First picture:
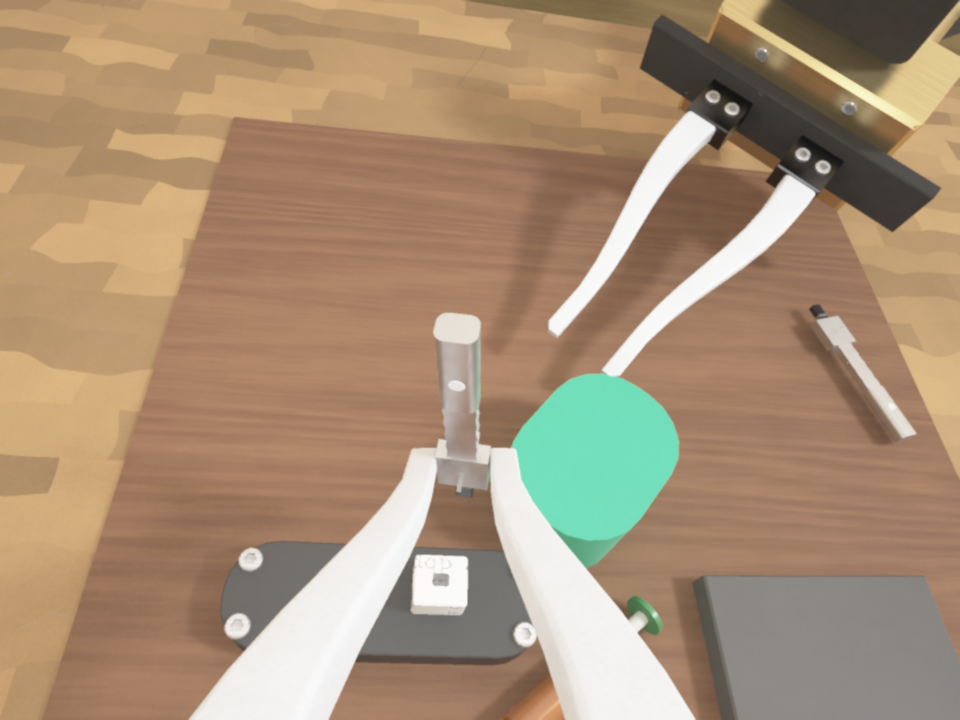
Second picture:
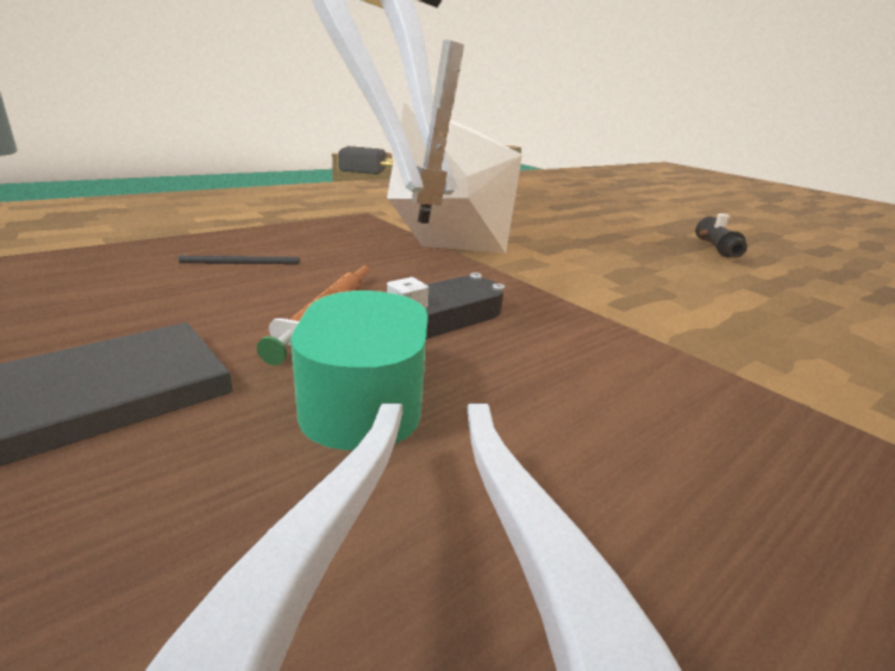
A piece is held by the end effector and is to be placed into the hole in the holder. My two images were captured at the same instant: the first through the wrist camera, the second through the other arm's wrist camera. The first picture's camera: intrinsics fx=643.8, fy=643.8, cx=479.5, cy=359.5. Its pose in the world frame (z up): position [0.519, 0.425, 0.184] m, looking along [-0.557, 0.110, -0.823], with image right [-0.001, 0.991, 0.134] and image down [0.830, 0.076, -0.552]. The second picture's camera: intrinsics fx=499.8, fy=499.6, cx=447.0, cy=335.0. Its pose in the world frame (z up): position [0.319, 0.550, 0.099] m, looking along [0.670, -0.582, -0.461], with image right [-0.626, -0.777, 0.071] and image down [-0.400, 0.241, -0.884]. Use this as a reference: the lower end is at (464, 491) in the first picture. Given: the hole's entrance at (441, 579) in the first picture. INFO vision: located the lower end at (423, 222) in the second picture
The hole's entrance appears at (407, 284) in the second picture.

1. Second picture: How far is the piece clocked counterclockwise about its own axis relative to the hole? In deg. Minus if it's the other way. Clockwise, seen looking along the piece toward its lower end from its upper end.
-9
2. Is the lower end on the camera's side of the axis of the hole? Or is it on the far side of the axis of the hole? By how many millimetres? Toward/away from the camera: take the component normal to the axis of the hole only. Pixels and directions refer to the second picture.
Camera's side, 11 mm
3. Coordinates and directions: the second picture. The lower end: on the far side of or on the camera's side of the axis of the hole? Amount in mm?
Camera's side, 11 mm
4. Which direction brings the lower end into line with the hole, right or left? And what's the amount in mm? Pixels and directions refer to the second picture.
Left, 5 mm
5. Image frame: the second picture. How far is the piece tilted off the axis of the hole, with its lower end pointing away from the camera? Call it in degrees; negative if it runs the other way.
-4
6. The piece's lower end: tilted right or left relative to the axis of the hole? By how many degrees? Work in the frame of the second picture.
Left, 7°
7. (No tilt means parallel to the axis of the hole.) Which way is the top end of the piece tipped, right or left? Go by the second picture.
It's tipped right.
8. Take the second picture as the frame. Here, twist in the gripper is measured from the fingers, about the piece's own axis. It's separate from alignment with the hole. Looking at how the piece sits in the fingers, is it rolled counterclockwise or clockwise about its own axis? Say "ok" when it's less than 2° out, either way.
Clockwise
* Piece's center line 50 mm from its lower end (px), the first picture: (458, 361)
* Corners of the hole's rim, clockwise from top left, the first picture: (432, 572), (449, 573), (449, 586), (431, 586)
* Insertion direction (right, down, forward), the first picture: [-0.13, 0.55, 0.82]
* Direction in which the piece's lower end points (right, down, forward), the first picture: [0.00, 0.58, 0.82]
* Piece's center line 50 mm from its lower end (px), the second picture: (448, 72)
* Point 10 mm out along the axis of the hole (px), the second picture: (408, 261)
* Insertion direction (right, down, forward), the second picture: [-0.07, 0.88, 0.46]
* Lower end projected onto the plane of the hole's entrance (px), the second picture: (419, 295)
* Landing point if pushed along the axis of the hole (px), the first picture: (452, 534)
